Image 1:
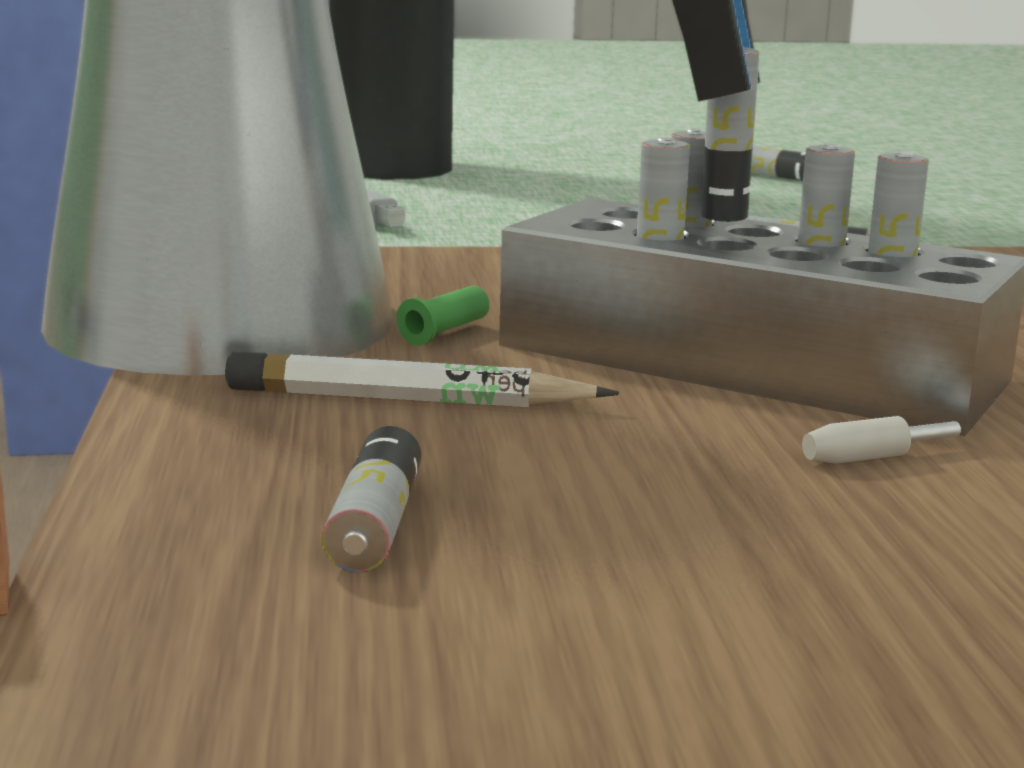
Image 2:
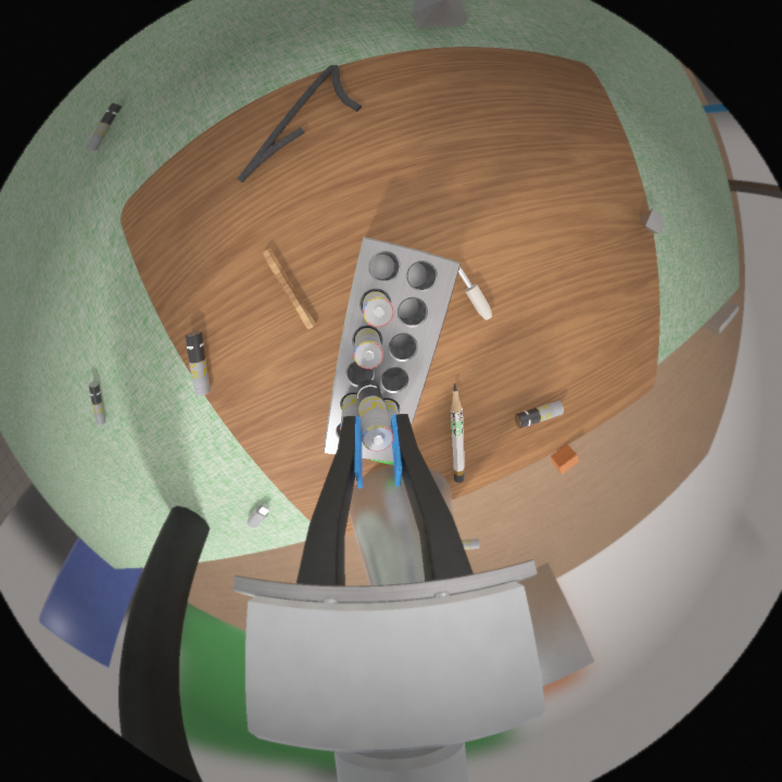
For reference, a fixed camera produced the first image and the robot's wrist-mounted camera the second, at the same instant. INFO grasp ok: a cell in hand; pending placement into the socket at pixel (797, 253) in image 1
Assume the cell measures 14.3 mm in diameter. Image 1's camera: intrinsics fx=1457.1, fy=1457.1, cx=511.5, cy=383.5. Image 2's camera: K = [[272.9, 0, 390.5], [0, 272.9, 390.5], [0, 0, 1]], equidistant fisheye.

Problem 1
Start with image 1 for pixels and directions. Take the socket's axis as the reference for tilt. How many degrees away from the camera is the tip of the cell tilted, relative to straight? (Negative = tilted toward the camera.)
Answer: 3.1°

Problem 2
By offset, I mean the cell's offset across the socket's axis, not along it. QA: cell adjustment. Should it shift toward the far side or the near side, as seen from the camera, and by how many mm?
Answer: Near side, 24.0 mm

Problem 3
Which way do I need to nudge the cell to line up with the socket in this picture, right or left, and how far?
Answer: Right, 22.2 mm

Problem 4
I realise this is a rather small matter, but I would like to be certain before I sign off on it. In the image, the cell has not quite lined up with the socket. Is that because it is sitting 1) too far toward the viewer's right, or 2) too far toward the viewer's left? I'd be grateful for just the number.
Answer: 2
